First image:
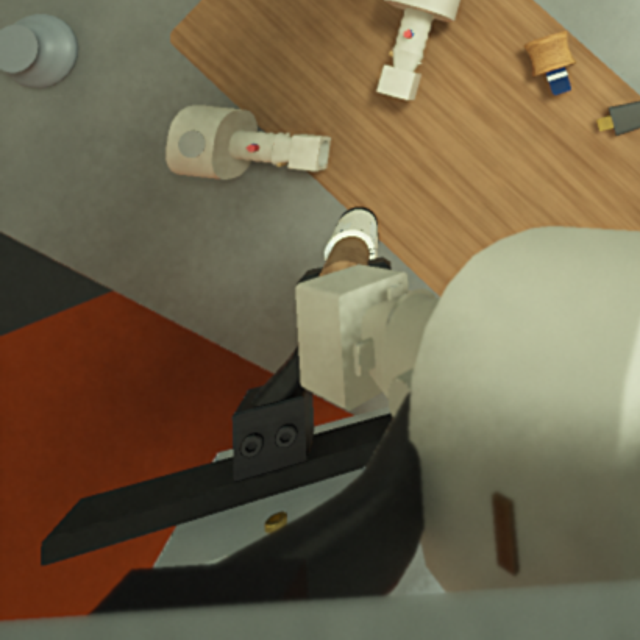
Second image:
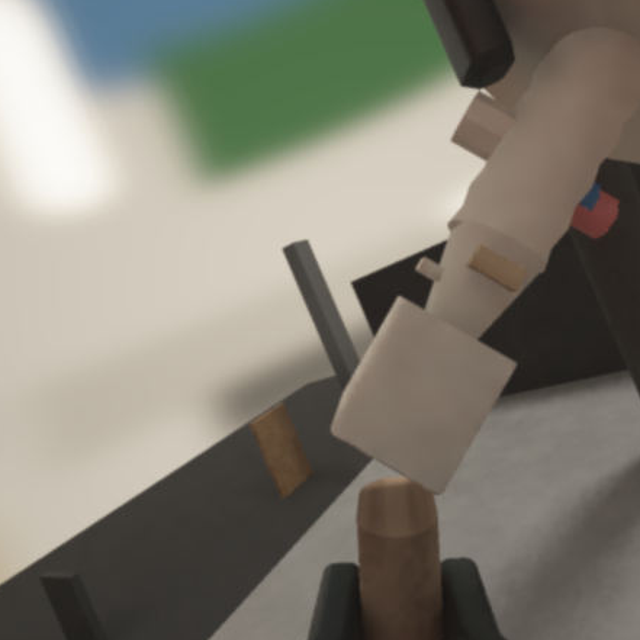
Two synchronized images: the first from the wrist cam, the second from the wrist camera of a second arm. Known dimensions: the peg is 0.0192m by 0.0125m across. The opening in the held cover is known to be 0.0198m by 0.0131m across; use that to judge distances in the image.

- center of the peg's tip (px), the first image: x=342, y=297
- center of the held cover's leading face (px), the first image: x=333, y=322
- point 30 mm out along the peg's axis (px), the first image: x=330, y=343
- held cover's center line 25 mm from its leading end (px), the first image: x=391, y=341
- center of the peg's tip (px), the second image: x=396, y=503
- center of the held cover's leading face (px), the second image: x=384, y=436
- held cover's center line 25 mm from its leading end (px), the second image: x=464, y=297
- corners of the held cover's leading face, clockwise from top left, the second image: x=343, y=391, x=425, y=438, x=442, y=499, x=328, y=433
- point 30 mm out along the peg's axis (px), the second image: x=386, y=317
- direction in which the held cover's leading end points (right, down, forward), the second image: [-0.50, 0.87, 0.00]
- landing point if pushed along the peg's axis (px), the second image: x=388, y=510
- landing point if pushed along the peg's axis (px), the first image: x=337, y=305
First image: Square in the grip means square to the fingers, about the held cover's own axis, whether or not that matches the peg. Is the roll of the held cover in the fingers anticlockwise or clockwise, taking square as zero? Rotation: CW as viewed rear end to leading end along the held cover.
anticlockwise
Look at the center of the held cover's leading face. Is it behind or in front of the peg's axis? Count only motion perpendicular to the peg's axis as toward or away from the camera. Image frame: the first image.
behind
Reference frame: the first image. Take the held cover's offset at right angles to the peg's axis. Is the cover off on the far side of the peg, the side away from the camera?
Yes
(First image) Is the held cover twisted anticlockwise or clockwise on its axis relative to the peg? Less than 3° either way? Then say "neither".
neither
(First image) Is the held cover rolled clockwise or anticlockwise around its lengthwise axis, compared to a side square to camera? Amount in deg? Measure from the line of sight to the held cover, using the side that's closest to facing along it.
anticlockwise, 35°
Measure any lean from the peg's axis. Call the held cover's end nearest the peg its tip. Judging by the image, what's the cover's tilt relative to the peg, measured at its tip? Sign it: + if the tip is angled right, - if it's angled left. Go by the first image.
-31°
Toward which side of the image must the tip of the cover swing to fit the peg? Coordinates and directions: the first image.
Right
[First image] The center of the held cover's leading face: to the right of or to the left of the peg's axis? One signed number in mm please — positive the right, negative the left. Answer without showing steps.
-1
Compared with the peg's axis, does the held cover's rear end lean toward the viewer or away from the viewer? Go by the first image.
toward
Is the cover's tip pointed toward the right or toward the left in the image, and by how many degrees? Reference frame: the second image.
Toward the left, 33°
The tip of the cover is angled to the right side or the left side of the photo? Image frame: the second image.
It is angled to the left side.
